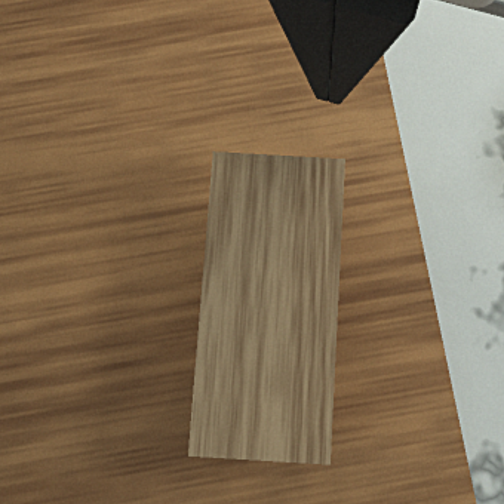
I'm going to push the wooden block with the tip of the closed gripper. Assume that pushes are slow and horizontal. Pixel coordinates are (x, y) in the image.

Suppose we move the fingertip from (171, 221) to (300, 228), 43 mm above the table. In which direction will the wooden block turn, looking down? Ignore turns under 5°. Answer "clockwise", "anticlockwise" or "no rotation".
clockwise
